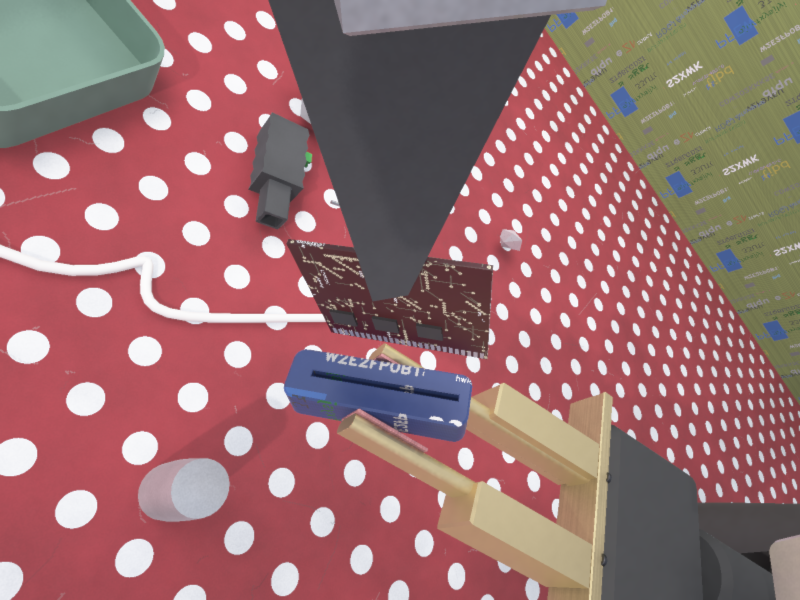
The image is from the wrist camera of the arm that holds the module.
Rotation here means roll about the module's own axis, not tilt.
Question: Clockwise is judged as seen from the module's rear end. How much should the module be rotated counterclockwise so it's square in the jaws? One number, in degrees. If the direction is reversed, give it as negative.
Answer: 26.4

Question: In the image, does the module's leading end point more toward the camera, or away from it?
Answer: away
